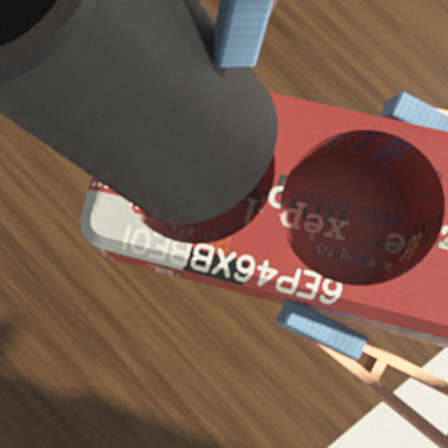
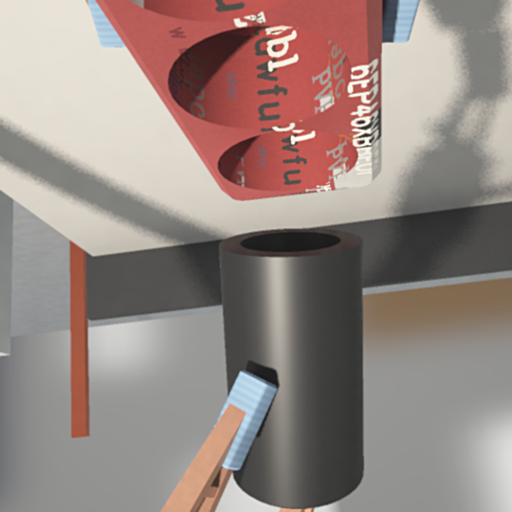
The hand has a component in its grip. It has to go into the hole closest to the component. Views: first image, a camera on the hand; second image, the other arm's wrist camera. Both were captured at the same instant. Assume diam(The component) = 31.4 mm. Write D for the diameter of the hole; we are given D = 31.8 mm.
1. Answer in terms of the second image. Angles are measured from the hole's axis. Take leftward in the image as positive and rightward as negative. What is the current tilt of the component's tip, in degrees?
-2°

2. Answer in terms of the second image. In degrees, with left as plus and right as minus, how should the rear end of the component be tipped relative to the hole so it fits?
-2°

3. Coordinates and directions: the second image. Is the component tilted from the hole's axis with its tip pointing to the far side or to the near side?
Near side

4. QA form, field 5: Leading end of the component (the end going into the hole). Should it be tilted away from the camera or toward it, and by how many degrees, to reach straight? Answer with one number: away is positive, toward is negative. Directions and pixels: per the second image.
29°

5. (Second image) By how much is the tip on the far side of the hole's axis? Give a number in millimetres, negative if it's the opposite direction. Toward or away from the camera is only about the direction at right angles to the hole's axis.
1.1

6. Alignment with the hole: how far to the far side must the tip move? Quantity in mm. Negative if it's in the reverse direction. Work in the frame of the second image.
-1.1
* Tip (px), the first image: (195, 144)
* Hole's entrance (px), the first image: (197, 168)
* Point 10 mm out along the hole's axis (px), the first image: (198, 158)
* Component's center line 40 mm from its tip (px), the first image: (79, 34)
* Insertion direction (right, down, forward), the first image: [0.17, 0.00, 0.99]
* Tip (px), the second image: (290, 241)
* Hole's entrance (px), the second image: (287, 163)
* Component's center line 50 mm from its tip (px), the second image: (296, 446)
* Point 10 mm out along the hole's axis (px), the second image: (290, 205)
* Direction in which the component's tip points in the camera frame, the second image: [-0.05, -0.97, -0.22]
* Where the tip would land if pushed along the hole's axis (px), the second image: (285, 166)
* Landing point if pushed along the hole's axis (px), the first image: (193, 164)

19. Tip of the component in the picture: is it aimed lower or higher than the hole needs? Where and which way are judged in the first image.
lower

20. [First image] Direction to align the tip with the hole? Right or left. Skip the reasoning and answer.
Right

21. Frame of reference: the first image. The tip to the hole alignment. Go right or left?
Right
